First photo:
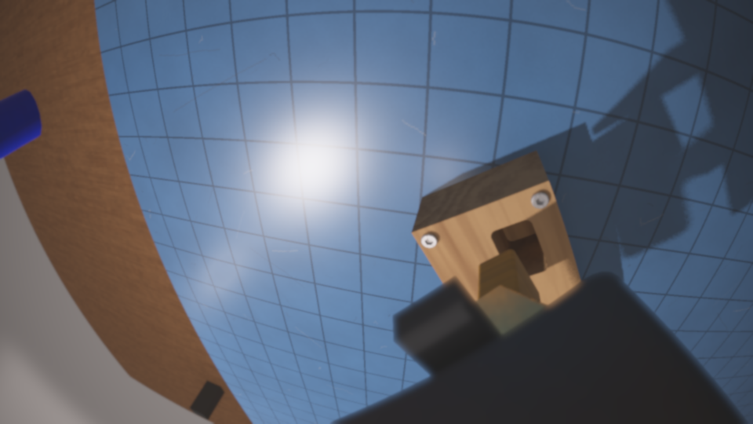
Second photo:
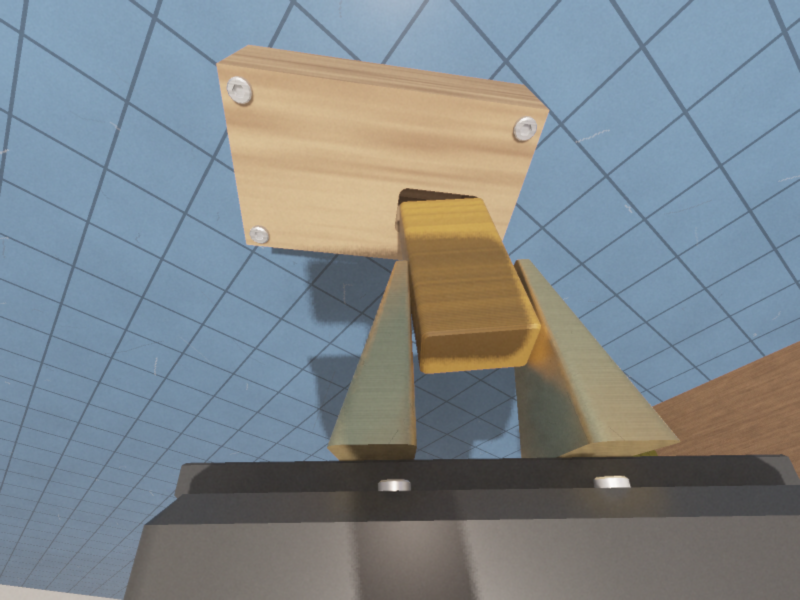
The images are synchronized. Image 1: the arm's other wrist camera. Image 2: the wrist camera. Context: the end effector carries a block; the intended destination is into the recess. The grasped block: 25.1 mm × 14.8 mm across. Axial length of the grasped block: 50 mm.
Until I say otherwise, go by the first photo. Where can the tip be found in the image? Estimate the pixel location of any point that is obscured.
(509, 279)

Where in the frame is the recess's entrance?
(520, 252)

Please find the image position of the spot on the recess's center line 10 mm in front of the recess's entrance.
(522, 268)

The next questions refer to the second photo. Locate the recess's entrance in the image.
(436, 215)

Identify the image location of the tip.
(440, 220)

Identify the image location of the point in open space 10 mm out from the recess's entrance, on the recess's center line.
(439, 230)

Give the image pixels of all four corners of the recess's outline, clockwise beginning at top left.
(399, 187), (482, 196), (469, 240), (393, 232)

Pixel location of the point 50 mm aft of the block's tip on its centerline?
(478, 350)

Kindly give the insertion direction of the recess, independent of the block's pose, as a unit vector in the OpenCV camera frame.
[-0.01, -0.67, 0.75]

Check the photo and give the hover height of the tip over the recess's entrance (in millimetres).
13 mm

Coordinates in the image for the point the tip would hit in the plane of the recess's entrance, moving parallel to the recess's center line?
(436, 200)

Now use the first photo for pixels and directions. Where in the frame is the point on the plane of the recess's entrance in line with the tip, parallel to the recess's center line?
(508, 258)

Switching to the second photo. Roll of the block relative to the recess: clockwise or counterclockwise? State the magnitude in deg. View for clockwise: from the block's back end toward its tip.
counterclockwise, 8 deg

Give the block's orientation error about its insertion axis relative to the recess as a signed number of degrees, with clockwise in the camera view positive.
-8°

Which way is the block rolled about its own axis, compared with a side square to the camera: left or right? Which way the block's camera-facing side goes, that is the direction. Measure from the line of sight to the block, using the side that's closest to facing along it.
right

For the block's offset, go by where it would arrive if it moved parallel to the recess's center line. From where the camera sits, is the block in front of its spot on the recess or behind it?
in front

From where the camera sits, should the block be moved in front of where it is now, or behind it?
behind

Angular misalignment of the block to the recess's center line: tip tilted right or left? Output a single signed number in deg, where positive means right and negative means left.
-4

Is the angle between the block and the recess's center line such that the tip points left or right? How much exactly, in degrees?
left, 4 deg

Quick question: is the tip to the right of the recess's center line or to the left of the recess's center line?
right

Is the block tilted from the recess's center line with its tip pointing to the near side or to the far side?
near side

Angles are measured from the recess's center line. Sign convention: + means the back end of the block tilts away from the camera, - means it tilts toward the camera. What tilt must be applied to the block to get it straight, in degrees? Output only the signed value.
-5

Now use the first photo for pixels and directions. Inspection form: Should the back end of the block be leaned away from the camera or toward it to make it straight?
The back end should be leaned 6° away from the camera.

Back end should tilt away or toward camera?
away
